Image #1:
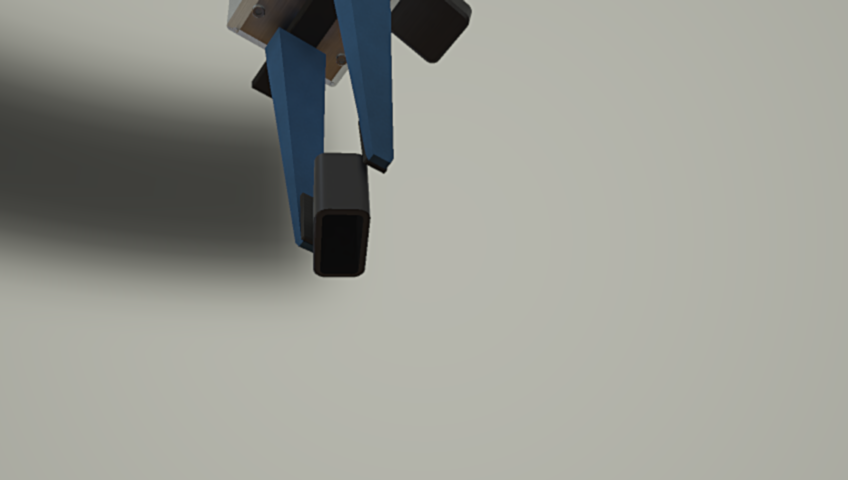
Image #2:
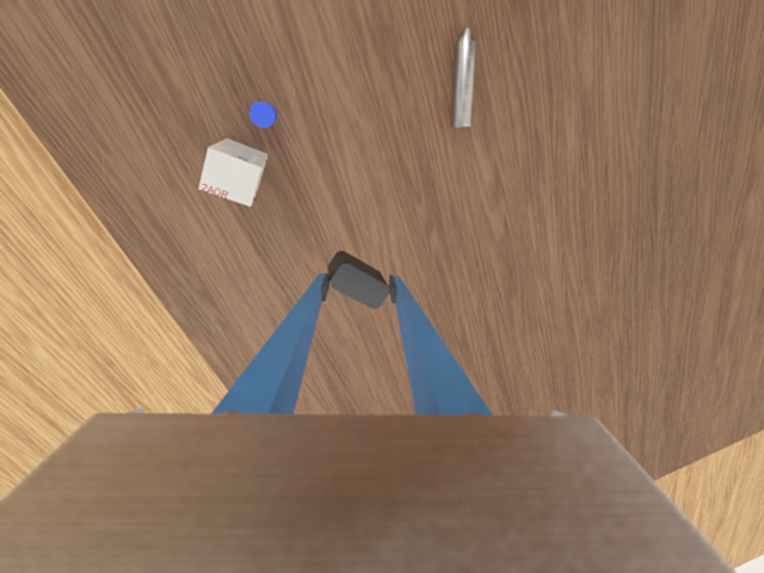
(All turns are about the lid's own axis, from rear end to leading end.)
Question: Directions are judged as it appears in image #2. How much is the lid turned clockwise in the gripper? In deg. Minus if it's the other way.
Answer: 31

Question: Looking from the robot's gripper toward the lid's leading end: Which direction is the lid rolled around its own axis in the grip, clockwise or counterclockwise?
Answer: Clockwise

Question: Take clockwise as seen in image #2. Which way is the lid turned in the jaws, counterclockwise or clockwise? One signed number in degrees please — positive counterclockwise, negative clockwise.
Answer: -31

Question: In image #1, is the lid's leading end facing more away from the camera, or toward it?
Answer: Toward

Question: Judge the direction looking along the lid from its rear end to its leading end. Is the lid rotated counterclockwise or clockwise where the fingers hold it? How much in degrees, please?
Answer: 31° clockwise
